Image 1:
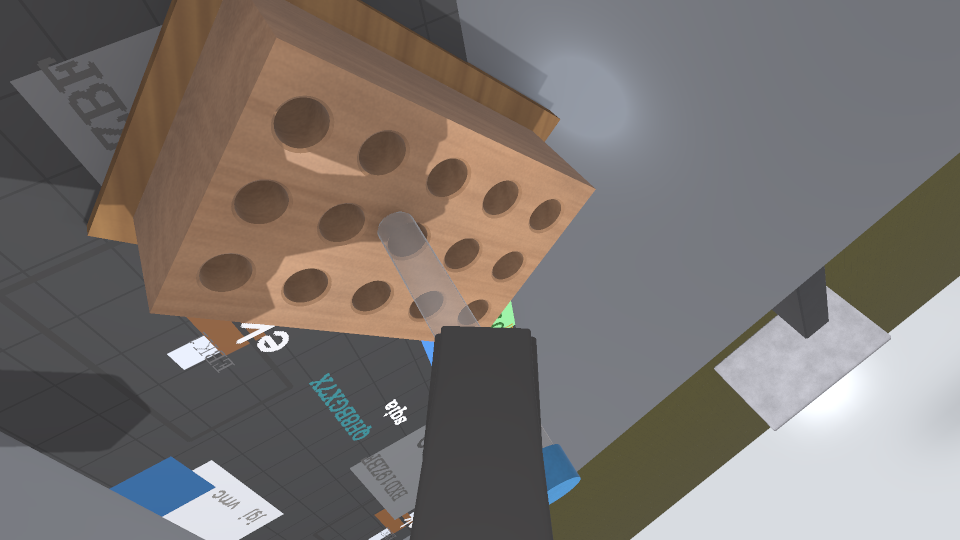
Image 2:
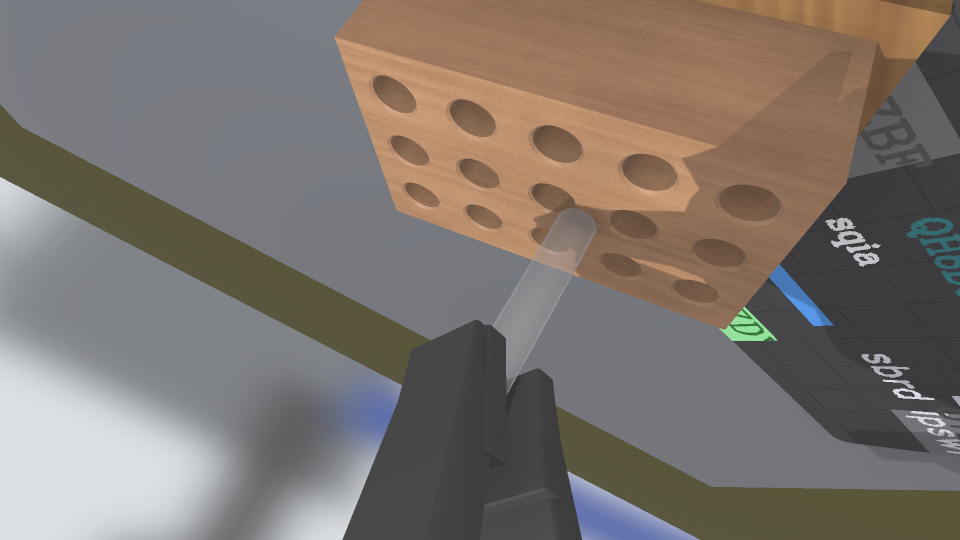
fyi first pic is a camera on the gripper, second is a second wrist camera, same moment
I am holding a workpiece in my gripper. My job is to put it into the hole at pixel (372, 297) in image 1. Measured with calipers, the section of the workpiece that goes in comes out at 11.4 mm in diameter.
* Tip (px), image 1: [394, 225]
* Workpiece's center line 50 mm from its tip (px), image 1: [474, 360]
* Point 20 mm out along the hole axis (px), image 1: [396, 342]
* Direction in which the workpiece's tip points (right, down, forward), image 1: [-0.47, -0.71, 0.53]
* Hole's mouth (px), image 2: [556, 147]
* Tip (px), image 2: [578, 221]
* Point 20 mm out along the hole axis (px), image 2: [524, 209]
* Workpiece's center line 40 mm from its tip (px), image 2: [515, 332]
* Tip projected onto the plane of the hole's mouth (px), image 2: [579, 219]
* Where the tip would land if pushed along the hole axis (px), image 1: [393, 223]
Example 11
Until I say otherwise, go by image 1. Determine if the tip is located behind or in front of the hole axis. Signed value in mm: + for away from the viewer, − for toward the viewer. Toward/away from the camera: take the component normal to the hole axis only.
-24
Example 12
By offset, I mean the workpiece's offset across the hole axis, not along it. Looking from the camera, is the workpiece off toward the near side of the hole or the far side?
Near side
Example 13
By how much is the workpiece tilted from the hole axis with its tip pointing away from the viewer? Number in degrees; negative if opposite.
-6
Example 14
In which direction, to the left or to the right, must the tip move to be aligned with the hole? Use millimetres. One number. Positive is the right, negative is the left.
-17
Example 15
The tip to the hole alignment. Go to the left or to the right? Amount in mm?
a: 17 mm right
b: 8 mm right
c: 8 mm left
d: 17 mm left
d
